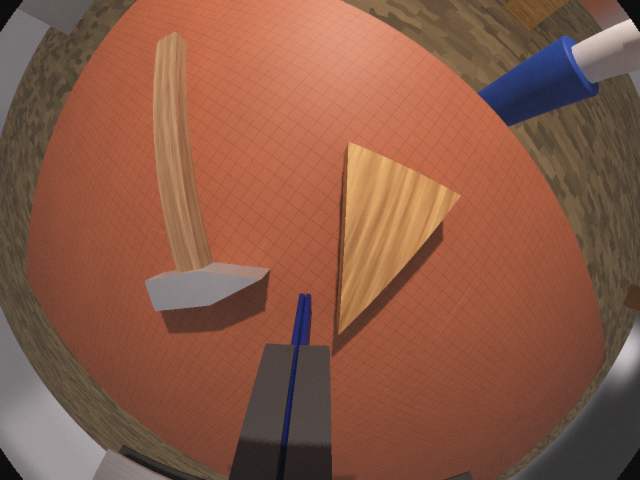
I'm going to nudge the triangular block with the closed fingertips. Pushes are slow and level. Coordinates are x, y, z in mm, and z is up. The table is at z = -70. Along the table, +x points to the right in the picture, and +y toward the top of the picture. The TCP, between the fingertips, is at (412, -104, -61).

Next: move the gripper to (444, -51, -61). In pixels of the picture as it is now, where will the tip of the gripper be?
(354, 225)

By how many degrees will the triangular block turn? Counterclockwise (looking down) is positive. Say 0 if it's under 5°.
0

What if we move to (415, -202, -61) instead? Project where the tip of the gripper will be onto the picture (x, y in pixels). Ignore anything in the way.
(312, 404)

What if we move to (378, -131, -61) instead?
(259, 335)

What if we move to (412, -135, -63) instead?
(307, 342)
